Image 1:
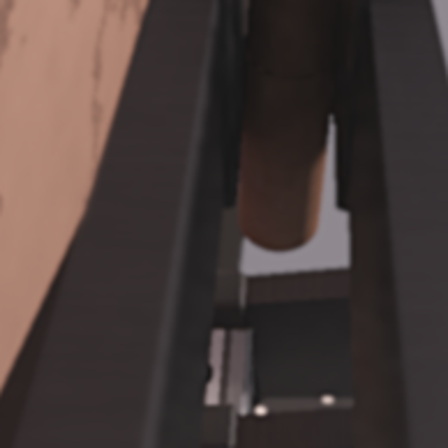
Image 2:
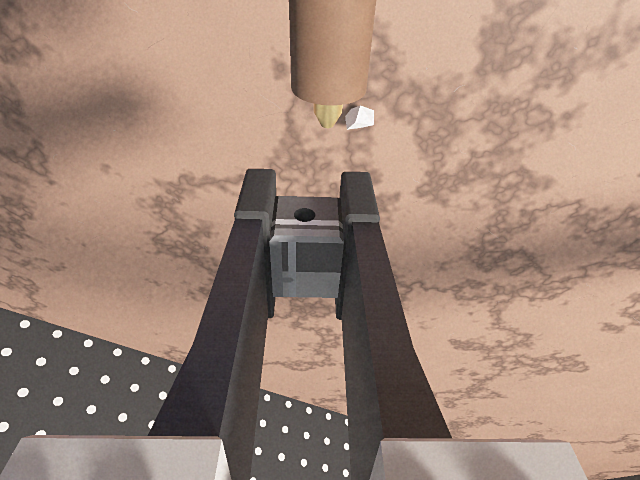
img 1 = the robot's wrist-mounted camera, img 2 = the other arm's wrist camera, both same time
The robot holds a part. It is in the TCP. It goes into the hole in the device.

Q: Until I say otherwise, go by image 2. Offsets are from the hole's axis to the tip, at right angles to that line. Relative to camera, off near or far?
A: Near

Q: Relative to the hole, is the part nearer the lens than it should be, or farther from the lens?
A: Nearer

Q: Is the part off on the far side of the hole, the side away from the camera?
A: No

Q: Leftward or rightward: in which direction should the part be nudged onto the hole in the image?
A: Leftward

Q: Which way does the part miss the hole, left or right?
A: right
